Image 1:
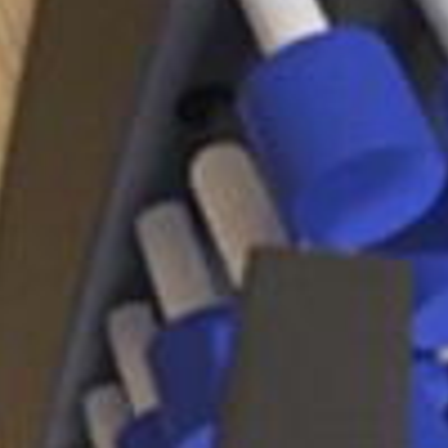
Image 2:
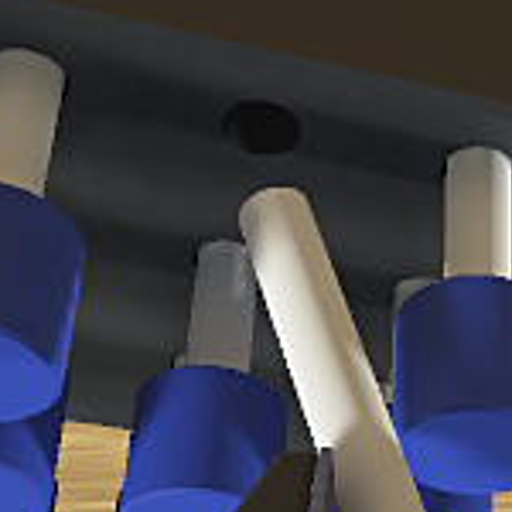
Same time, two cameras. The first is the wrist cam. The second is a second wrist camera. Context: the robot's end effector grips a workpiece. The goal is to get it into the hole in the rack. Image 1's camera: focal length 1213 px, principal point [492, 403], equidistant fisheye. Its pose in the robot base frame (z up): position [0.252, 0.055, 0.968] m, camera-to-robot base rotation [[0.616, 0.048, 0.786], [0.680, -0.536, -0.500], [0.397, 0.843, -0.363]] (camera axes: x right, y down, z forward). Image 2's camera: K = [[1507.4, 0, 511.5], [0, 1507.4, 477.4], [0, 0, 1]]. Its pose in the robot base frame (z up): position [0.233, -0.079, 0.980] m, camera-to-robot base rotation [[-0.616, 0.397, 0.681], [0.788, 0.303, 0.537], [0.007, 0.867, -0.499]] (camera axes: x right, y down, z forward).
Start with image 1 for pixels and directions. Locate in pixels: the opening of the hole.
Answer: [204, 104]

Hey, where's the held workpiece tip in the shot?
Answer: [221, 170]

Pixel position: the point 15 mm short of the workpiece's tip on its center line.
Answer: [253, 238]

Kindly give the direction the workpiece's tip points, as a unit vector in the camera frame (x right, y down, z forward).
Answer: [-0.41, -0.65, 0.64]

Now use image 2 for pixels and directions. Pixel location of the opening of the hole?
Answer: [261, 128]

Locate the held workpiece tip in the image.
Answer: [273, 213]

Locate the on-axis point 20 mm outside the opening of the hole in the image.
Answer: [246, 277]

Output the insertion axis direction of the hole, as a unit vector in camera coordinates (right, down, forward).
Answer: [-0.01, -0.87, 0.50]

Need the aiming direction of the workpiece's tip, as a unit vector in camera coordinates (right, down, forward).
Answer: [-0.34, -0.81, 0.49]

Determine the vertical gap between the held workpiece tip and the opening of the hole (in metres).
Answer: 0.0129 m

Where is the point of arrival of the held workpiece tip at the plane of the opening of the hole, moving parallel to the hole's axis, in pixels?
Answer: [282, 118]

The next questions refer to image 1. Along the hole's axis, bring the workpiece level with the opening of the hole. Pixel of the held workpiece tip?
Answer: [192, 95]

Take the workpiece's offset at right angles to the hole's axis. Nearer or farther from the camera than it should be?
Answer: nearer

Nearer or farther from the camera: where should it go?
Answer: farther

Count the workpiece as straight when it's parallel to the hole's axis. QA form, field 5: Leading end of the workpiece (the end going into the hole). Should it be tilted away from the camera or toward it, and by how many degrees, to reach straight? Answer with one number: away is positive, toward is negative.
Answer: -19°

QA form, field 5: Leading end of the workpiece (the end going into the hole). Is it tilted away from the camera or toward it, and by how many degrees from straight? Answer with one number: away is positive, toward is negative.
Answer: 19°
